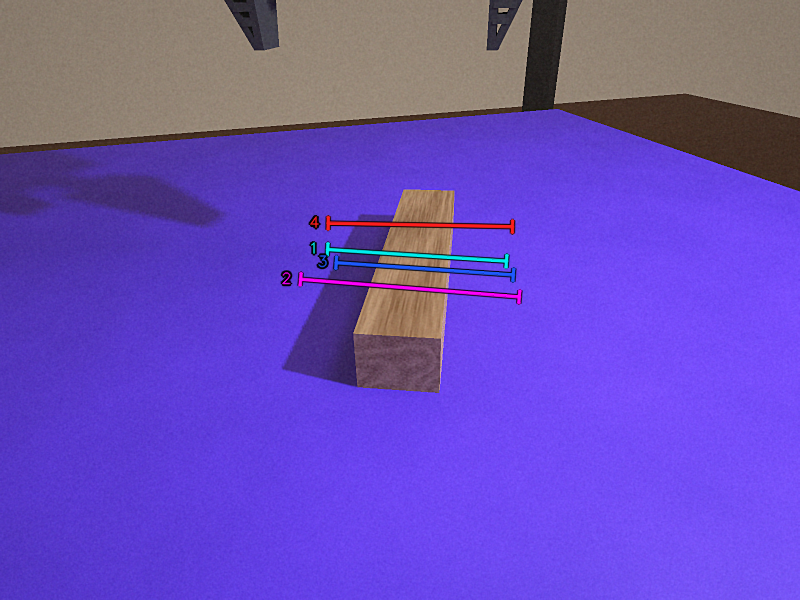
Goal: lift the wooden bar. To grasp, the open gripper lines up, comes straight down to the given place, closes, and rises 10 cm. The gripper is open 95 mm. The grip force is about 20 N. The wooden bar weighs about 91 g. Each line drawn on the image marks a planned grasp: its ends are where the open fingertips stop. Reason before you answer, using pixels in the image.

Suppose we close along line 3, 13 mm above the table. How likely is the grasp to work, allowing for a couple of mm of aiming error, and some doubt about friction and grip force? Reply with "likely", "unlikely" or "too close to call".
Open fingertips: (336, 262) and (513, 274)
Way in: clear.
The fingers overlap it by 14 mm from their tips.
Width at the pads: 34 mm
Once gripped, the pads press on it head-on.
Weight: about 91 g
Center of mass: (417, 266), 1 mm horizontally from the middle of where it's gripped
The pads can hold that.
Answer: likely
